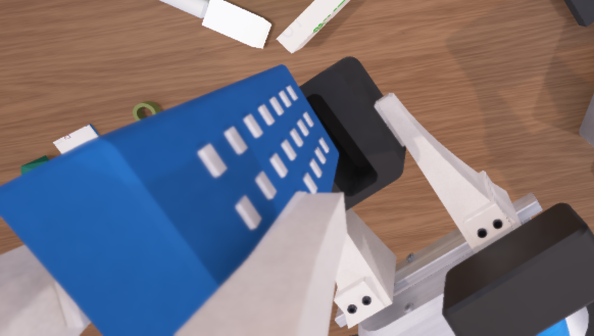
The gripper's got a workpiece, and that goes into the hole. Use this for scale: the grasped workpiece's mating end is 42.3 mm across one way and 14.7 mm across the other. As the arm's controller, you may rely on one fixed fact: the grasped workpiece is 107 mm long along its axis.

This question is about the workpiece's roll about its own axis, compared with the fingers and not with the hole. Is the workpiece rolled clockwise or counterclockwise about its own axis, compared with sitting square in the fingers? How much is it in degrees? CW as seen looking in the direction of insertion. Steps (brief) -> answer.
Across its tip, its midline runs from x=268, y=73 to x=323, y=162
Square in the fingers, that would run from x=292, y=67 to x=301, y=169
So it's rolled about 26° counterclockwise
So: counterclockwise, 26°
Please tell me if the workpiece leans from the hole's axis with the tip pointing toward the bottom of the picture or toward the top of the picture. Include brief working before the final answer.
Tip at x=296, y=119
50 mm back along its center line: x=264, y=160
If it were straight, that would be at x=236, y=172
The difference has a component of 10.6 px toward the top of the picture
At about 3.59 px/mm, that's 10.6 / 3.59 = 3.0 mm
Its rear end leans asin(3.0 / 50) = 3° that way, so its tip points toward the bottom of the picture
So: down
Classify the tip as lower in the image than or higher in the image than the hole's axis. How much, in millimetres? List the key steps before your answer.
Tip at x=296, y=119, hole at x=332, y=146
Gap along the axis ≈ 6.5 mm
Pushed straight in, it lands at x=301, y=114
Its miss has a component of 32.1 px toward the top of the picture
Scale that way ≈ 2.36 px/mm
Offset = 32.1 / 2.36 = 13.6 mm
So: higher, 13.6 mm
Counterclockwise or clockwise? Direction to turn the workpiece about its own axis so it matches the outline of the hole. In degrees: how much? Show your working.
Across its tip, its midline runs from x=268, y=73 to x=323, y=162
Matched to the hole, that would run from x=263, y=76 to x=327, y=160
So it's rolled about 6° clockwise
So: counterclockwise, 6°
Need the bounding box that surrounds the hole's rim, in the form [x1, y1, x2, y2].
[282, 90, 381, 199]
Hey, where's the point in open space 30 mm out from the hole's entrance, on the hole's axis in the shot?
x=312, y=177
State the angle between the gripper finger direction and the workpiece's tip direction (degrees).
12°
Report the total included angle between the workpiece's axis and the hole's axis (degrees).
9°
